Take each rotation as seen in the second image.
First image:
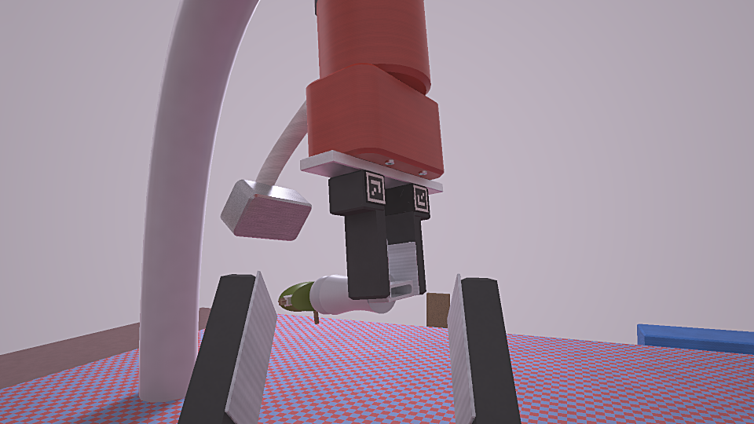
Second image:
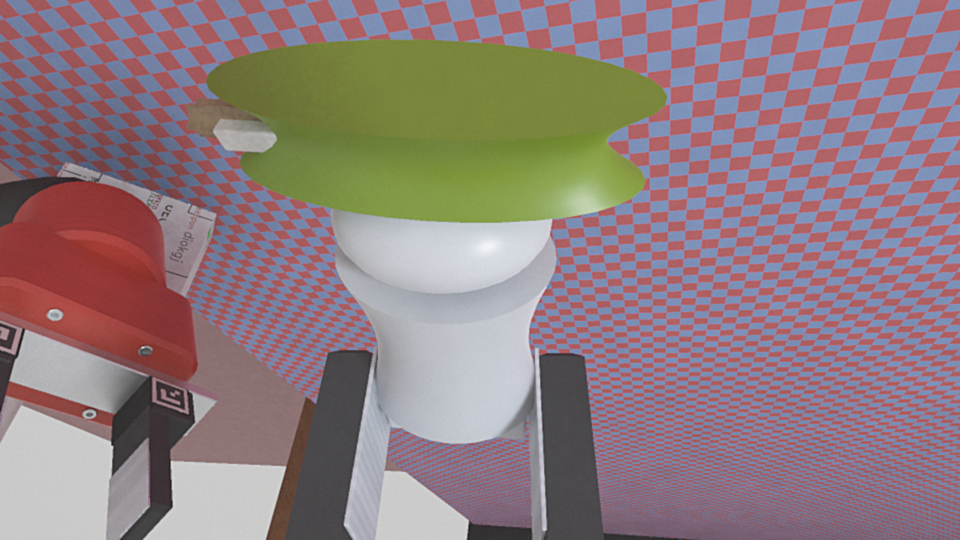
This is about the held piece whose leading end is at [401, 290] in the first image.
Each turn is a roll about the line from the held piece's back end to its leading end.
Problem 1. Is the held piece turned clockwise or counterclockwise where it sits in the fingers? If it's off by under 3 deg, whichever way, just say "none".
clockwise
